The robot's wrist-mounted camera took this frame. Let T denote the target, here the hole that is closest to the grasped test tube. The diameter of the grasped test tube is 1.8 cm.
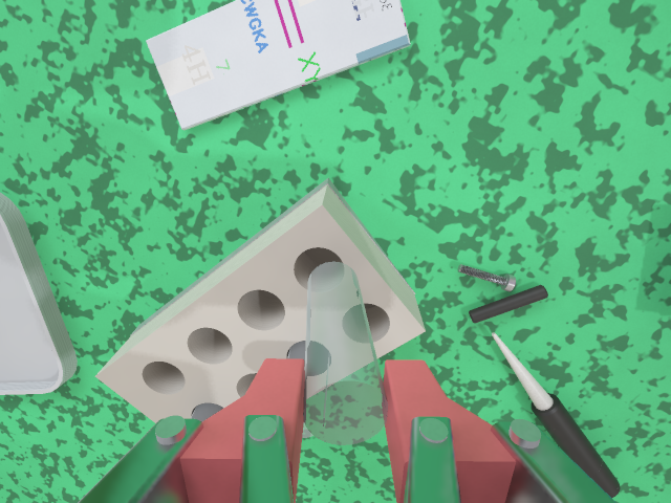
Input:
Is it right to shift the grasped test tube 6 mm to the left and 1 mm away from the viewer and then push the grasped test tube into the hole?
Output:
No. Tilt the grasped test tube's rear end 5 deg to the left, pivoting on its leading end. Then make that move, and guide it straight in.
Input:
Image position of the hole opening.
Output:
(319, 270)
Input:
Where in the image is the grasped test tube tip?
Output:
(333, 283)
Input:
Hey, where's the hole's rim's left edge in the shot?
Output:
(293, 267)
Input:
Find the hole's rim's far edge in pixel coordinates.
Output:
(316, 292)
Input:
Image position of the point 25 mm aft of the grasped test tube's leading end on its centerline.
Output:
(337, 323)
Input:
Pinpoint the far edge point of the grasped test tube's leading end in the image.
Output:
(330, 302)
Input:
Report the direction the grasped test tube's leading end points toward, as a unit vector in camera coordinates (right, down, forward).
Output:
[-0.05, -0.39, 0.92]
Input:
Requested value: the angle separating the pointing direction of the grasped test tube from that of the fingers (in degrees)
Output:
3 deg
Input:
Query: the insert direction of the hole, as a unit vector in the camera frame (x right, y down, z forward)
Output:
[0.04, -0.41, 0.91]
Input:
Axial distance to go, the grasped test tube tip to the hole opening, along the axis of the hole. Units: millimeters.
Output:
11 mm
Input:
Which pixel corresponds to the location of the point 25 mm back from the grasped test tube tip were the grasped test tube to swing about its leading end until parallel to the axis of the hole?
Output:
(328, 324)
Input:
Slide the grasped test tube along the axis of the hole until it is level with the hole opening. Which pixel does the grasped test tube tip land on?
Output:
(334, 269)
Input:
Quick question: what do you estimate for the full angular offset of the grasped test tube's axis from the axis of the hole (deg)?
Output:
6 deg
